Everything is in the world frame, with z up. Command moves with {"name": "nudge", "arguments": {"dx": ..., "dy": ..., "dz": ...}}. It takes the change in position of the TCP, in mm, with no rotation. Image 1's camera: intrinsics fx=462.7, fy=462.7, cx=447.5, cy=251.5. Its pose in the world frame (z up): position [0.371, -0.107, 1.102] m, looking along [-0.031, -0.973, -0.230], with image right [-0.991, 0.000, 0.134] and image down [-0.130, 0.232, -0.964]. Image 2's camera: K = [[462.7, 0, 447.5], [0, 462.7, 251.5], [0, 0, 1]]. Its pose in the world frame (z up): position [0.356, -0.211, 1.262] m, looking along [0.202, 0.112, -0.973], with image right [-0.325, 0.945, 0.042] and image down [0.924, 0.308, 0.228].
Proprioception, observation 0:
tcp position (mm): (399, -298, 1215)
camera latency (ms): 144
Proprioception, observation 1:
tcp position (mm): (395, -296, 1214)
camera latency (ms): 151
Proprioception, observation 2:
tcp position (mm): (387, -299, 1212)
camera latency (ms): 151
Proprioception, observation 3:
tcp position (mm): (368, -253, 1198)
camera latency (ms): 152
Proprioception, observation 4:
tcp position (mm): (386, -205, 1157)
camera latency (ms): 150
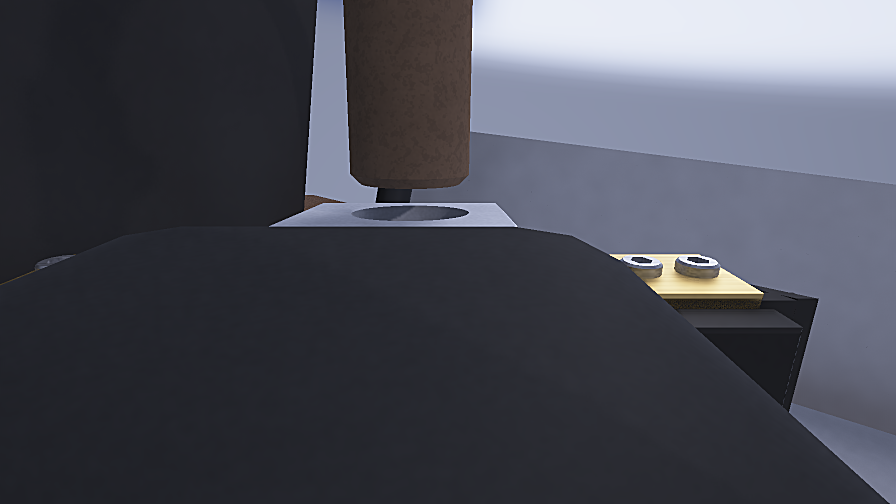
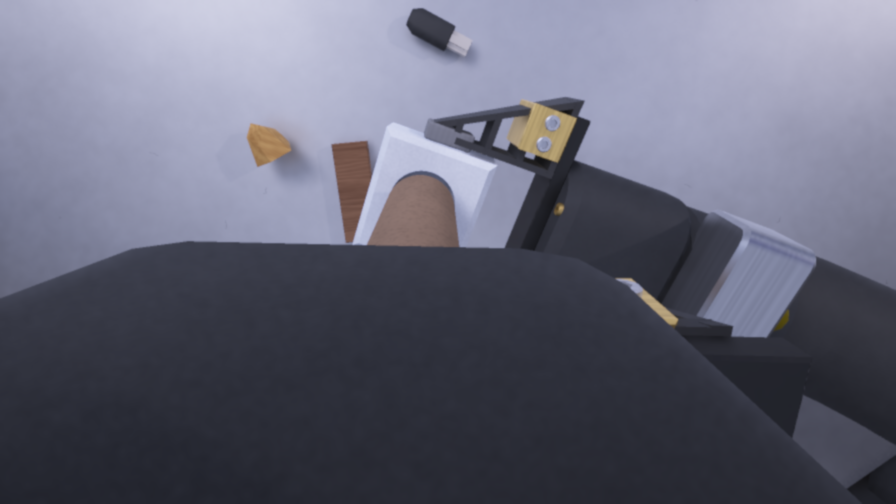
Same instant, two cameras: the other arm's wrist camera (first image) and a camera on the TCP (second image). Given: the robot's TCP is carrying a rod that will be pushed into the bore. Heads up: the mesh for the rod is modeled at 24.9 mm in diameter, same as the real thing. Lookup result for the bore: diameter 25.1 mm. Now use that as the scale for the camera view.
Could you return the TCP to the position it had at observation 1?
{"name": "nudge", "arguments": {"dx": 9, "dy": -91, "dz": 57}}
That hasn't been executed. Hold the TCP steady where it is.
{"name": "nudge", "arguments": {"dx": 0, "dy": 0, "dz": 0}}
